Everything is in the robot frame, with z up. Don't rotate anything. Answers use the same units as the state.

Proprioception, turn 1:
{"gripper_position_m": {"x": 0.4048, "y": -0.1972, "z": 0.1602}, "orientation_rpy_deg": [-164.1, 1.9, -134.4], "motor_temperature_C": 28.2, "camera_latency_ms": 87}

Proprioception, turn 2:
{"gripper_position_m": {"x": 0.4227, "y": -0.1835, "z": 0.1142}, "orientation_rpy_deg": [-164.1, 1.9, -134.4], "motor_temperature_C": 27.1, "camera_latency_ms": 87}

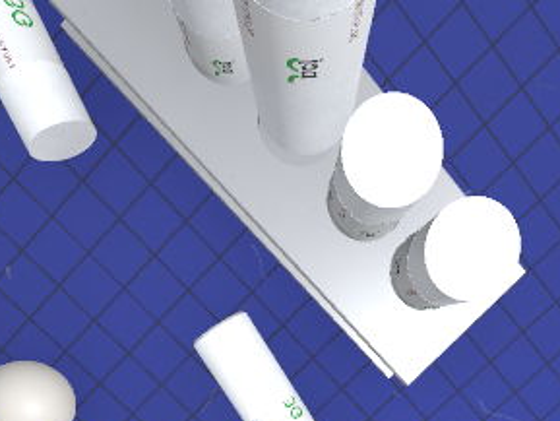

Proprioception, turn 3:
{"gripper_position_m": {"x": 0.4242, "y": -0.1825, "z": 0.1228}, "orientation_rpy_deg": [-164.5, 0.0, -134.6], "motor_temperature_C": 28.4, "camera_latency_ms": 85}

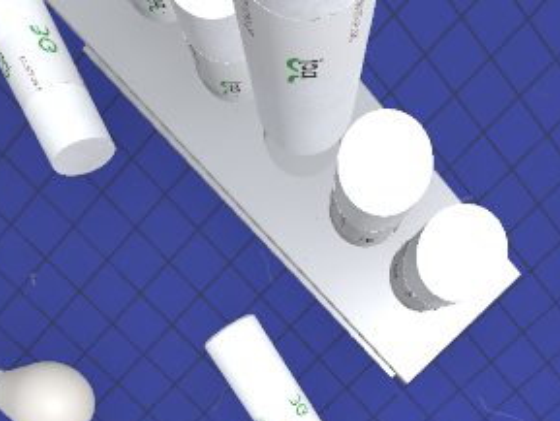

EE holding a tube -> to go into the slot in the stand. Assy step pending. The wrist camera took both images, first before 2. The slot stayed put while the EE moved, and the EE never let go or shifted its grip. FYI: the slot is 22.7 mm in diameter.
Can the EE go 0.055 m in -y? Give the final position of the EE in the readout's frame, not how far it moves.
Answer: {"x": 0.4242, "y": -0.2375, "z": 0.1228}
